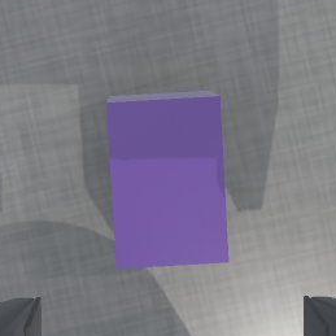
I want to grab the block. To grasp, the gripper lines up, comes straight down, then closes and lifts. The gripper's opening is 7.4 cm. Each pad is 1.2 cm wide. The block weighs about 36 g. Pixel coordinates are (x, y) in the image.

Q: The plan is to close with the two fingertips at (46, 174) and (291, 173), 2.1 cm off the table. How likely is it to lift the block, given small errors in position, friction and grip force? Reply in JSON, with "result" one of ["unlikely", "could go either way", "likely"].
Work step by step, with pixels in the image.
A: Way in: clear.
The fingers overlap it by 0.3 cm from their tips.
Width at the pads: 3.3 cm
Once gripped, the pads press on it head-on.
Weight: about 36 g
Center of mass: (165, 174), 0.2 cm horizontally from the middle of where it's gripped
The pads can hold that.
Answer: {"result": "likely"}
